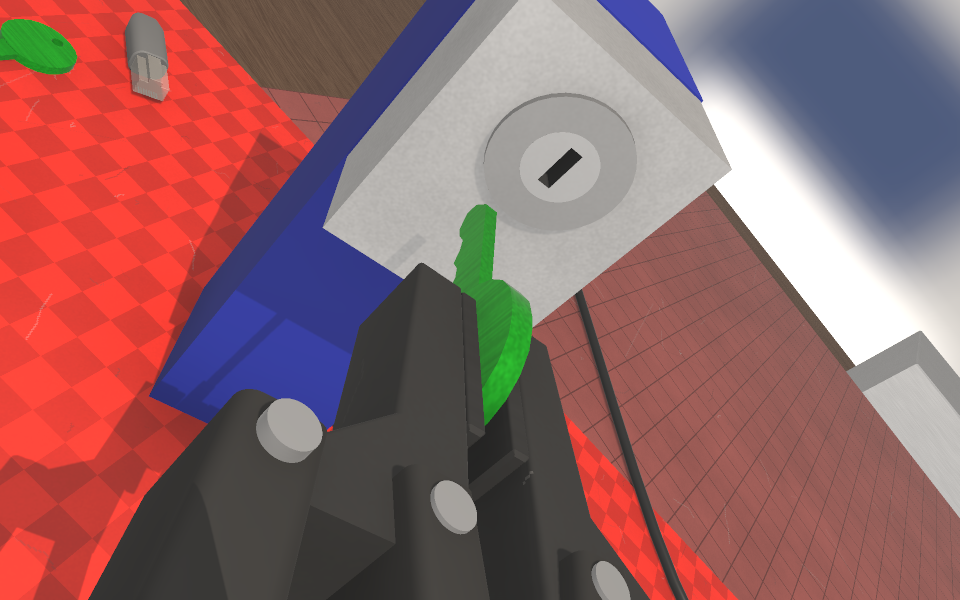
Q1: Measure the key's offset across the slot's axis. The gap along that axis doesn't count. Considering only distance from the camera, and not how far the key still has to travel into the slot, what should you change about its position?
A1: Move it closer to the camera
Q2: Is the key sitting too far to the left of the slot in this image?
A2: Yes
